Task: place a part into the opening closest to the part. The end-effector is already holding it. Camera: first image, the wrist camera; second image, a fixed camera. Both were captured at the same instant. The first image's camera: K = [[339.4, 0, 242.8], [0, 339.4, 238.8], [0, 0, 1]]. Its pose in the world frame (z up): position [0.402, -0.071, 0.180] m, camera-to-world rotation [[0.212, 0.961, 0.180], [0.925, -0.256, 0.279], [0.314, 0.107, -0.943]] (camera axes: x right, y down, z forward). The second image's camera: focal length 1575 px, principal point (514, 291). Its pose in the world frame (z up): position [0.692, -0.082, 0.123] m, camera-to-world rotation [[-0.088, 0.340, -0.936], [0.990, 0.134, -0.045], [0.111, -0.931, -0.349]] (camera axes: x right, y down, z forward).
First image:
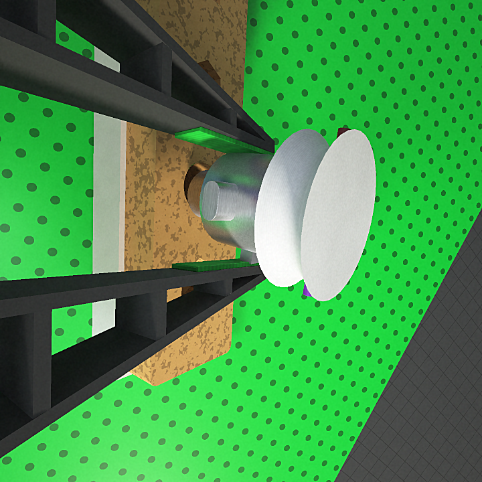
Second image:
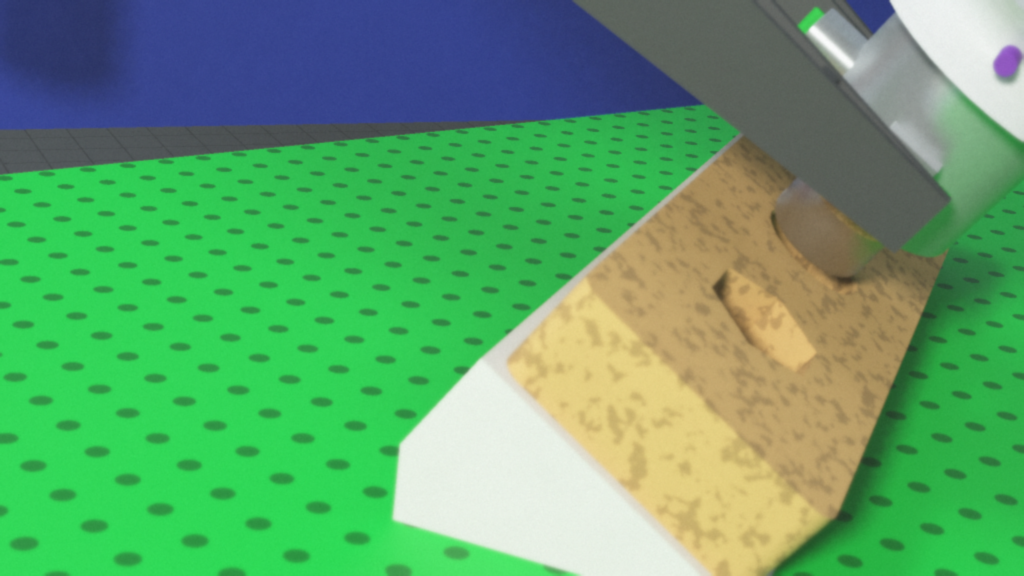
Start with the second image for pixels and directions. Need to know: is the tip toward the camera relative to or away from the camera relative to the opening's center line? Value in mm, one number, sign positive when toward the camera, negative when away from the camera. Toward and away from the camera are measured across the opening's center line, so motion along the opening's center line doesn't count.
3.3
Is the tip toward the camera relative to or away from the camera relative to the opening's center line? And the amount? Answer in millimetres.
Toward, 3.3 mm
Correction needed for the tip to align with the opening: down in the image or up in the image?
Down
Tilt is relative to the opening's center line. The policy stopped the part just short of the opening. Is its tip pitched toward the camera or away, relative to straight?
Its tip is pitched away from the camera.
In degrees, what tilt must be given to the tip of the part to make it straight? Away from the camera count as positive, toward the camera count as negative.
-6°
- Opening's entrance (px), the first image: (202, 186)
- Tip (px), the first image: (204, 193)
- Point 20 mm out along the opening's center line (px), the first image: (238, 187)
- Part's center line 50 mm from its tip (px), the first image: (307, 212)
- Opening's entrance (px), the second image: (813, 251)
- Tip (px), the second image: (815, 237)
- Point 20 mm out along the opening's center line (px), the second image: (888, 179)
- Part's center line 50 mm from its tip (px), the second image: (1007, 48)
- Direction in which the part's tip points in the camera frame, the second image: [-0.55, 0.63, 0.55]
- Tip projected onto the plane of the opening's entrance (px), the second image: (803, 248)
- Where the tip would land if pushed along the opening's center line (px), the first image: (199, 193)
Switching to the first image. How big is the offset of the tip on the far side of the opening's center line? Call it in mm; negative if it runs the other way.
-2.1
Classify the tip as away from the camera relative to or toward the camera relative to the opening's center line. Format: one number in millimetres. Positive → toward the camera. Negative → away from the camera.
2.1
